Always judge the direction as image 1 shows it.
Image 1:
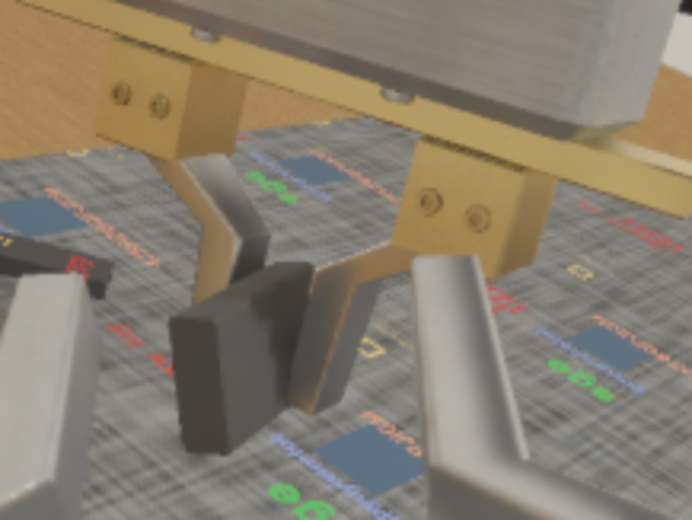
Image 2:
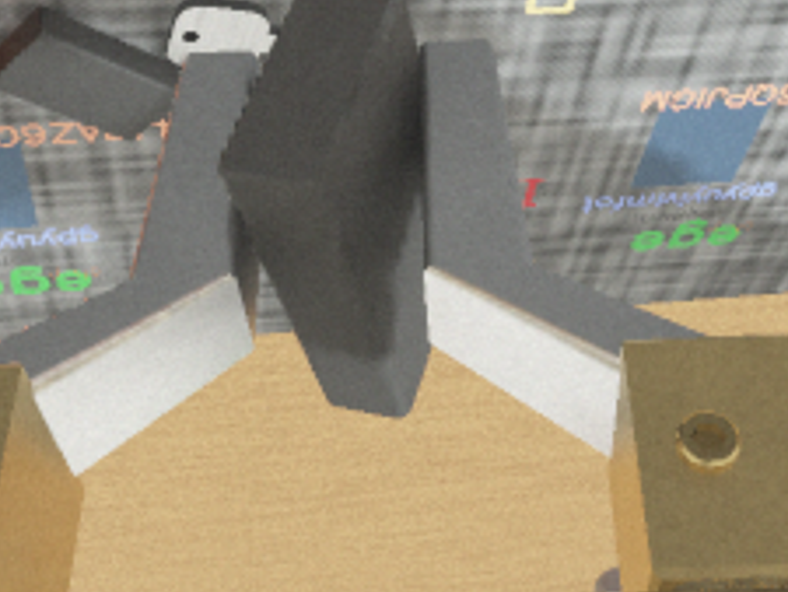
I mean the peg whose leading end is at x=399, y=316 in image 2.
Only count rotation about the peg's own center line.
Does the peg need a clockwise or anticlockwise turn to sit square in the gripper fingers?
clockwise
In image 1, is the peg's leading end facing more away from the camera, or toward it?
toward
